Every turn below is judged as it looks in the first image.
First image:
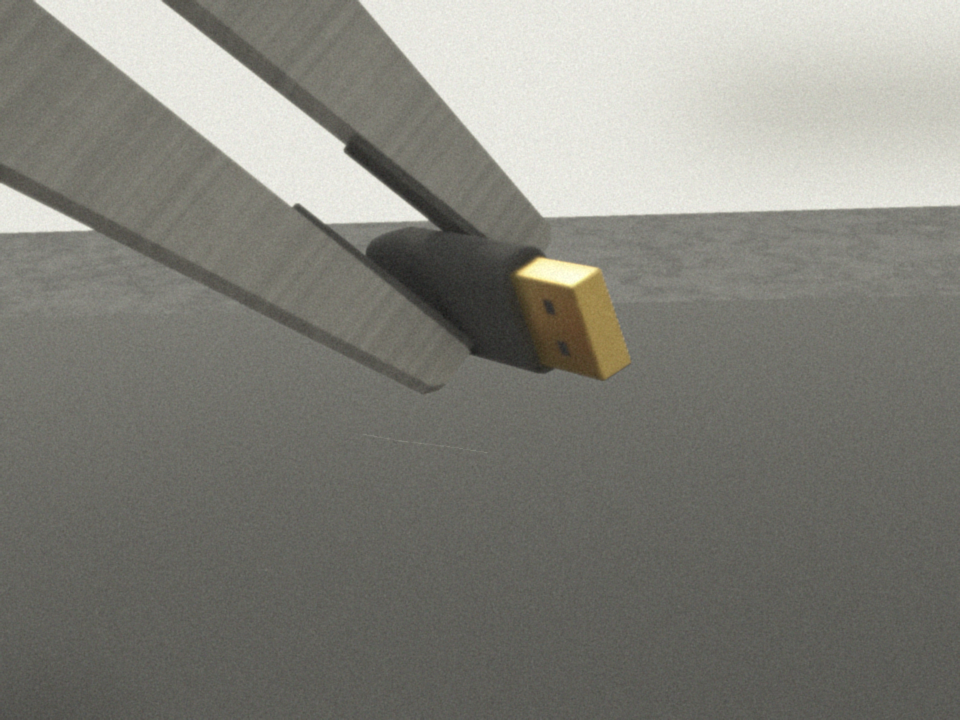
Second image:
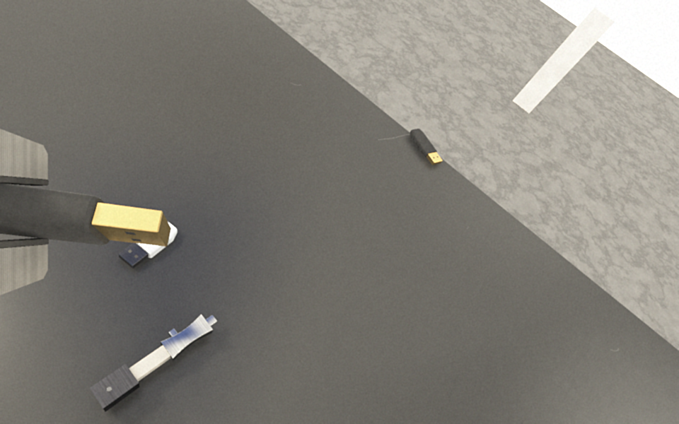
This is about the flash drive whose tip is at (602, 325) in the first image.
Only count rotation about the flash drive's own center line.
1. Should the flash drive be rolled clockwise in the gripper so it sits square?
no
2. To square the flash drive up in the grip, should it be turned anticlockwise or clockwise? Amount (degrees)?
anticlockwise, 19°
